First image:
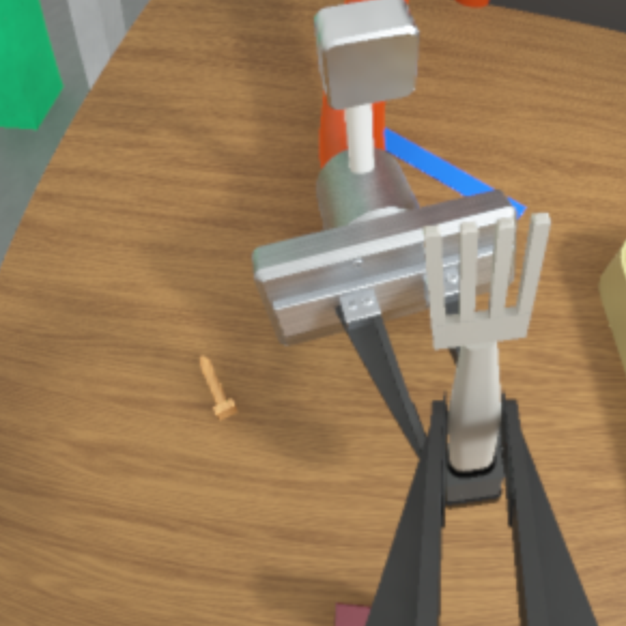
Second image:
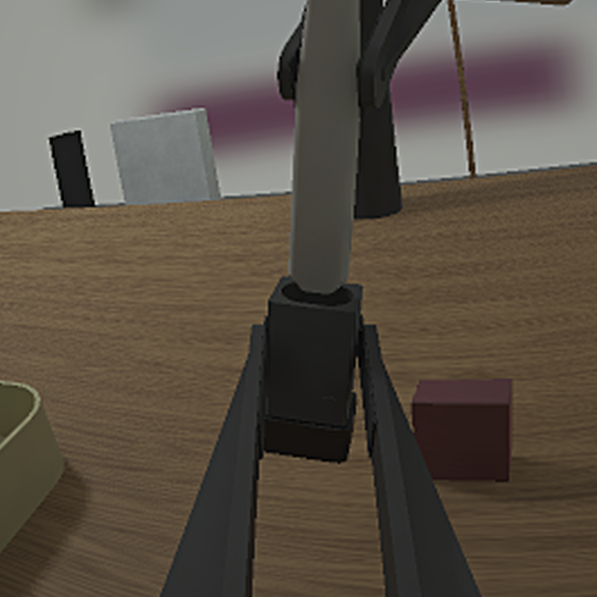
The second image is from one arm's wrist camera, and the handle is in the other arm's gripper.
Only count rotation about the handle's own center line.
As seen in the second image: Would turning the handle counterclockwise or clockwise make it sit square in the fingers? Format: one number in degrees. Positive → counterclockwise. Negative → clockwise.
-8

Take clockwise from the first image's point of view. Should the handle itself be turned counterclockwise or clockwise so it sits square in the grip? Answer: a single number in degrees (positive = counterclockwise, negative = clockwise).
-8
